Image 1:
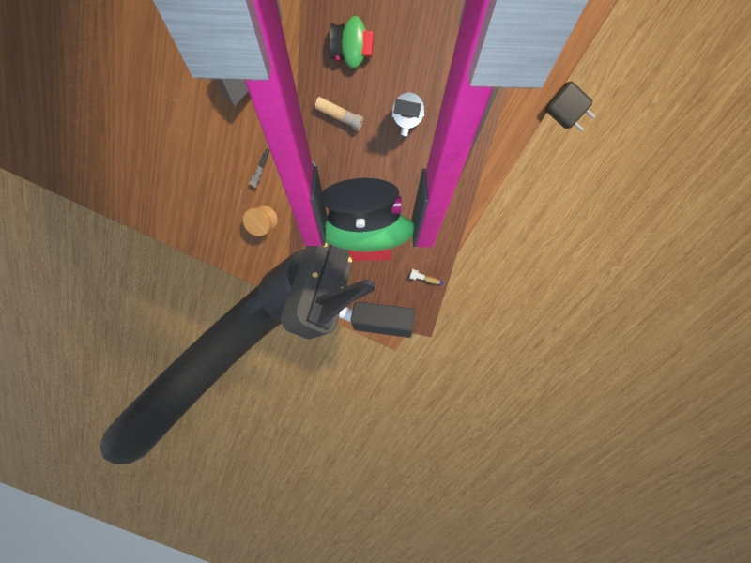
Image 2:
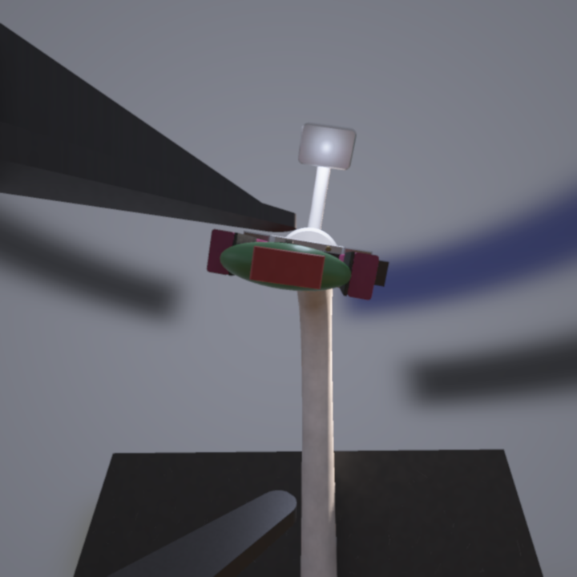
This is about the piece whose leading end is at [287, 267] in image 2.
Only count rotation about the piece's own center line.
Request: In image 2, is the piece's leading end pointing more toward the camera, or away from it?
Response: Toward
